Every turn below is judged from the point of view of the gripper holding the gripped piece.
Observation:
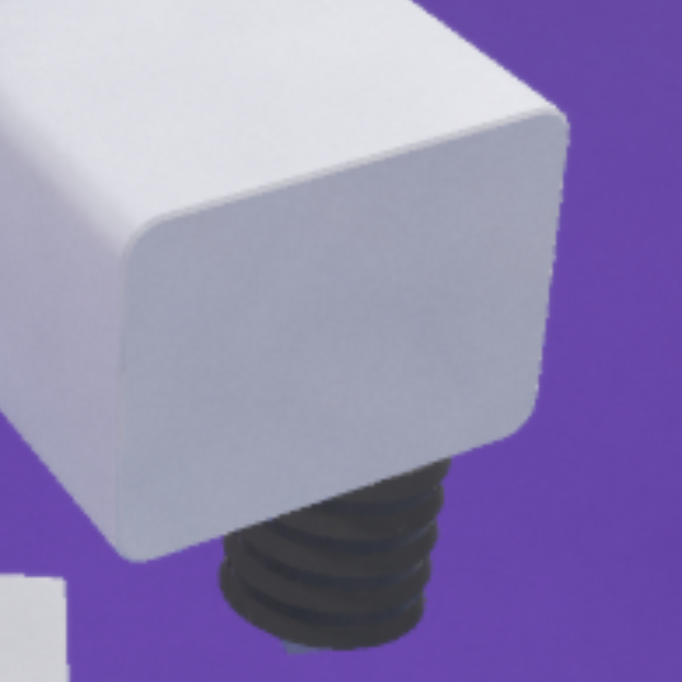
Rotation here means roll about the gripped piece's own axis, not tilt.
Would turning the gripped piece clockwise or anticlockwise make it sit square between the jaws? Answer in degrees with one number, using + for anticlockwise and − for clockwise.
11
